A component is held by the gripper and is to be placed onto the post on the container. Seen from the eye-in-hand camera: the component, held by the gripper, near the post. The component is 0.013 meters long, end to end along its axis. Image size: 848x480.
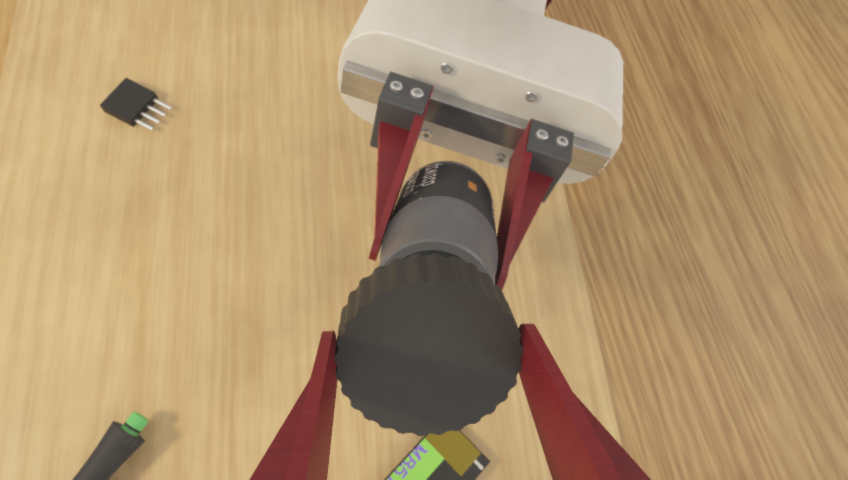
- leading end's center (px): (425, 331)
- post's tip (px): (433, 296)
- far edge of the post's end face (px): (426, 346)
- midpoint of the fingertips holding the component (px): (427, 342)
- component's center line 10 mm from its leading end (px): (428, 355)
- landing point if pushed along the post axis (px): (432, 286)

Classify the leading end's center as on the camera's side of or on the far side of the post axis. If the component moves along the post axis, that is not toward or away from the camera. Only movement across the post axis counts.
camera's side

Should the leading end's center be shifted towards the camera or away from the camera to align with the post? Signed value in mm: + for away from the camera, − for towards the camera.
3.2

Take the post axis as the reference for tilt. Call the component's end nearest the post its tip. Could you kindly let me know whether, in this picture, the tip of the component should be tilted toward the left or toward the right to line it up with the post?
The tip should be tilted toward the right.

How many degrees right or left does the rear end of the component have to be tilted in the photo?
9° left.
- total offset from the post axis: 3.3 mm
